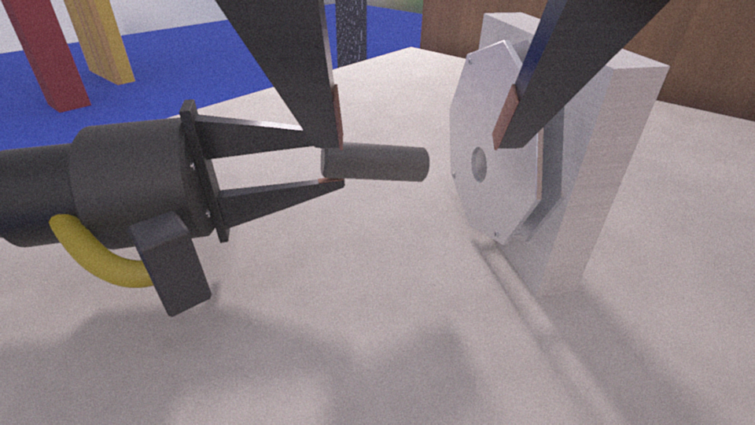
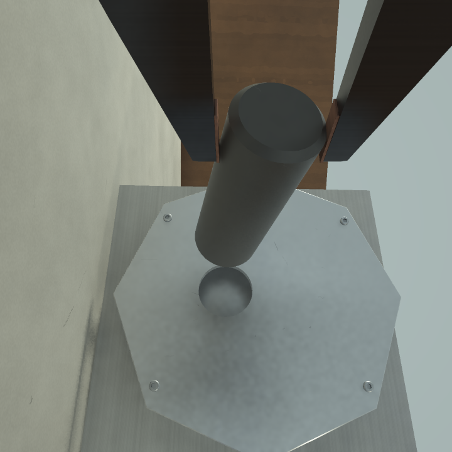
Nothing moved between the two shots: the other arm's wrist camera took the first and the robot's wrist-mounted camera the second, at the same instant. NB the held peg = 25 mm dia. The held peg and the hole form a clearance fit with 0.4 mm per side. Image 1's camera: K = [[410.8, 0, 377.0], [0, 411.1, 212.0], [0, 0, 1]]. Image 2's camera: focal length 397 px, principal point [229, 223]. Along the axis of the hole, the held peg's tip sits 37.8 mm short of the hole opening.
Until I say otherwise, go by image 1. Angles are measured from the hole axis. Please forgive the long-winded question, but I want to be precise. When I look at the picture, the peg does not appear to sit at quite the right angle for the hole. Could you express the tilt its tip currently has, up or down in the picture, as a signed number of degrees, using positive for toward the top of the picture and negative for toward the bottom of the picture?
-8°

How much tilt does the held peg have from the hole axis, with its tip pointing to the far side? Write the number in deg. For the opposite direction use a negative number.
4

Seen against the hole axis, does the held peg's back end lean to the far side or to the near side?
near side

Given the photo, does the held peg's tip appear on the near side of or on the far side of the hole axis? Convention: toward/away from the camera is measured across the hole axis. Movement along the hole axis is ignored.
far side

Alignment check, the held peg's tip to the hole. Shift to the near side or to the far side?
near side
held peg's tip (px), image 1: [424, 164]
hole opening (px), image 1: [478, 164]
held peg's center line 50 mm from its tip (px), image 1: [356, 161]
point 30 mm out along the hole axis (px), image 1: [439, 168]
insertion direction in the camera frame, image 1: [0.98, -0.11, 0.18]
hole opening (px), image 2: [225, 289]
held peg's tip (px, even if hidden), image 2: [225, 239]
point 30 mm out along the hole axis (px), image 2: [227, 268]
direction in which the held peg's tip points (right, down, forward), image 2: [-0.19, 0.44, 0.88]
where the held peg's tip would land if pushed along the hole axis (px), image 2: [222, 271]
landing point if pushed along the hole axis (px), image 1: [473, 160]
